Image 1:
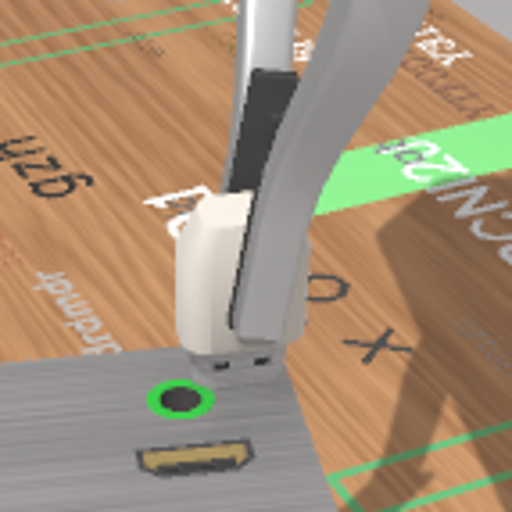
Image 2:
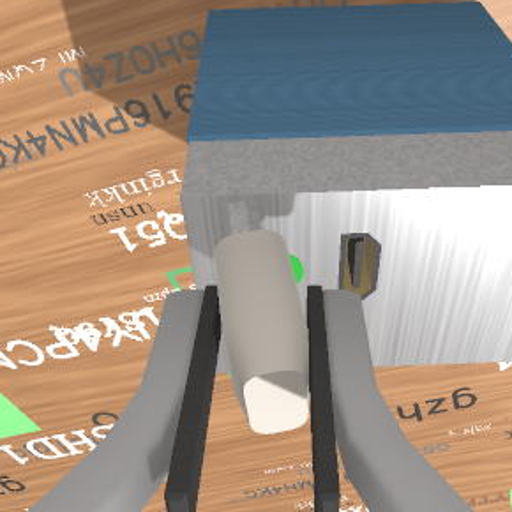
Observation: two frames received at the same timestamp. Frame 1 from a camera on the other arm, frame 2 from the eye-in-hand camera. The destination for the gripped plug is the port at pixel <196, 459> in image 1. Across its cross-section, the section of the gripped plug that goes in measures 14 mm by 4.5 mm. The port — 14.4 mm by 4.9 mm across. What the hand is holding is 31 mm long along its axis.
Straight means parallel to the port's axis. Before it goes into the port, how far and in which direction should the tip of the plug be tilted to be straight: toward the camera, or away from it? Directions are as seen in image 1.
7° toward the camera
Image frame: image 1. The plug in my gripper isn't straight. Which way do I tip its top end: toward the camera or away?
Away from the camera.
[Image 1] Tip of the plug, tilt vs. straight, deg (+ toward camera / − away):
-7°
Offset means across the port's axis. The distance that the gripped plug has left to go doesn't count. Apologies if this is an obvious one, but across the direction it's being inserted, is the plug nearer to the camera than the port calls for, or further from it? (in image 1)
further
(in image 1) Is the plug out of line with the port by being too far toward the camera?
No
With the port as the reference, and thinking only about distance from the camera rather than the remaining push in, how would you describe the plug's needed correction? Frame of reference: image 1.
Closer to the camera
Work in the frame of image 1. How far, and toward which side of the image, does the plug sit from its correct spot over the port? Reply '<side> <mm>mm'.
right 5.8mm
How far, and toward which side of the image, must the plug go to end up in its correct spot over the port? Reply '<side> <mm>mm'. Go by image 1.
left 5.8mm
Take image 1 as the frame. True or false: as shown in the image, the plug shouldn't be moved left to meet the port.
False
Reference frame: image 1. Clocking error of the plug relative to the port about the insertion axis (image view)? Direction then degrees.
CCW 3 deg
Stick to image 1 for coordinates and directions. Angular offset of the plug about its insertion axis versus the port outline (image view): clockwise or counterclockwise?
counterclockwise
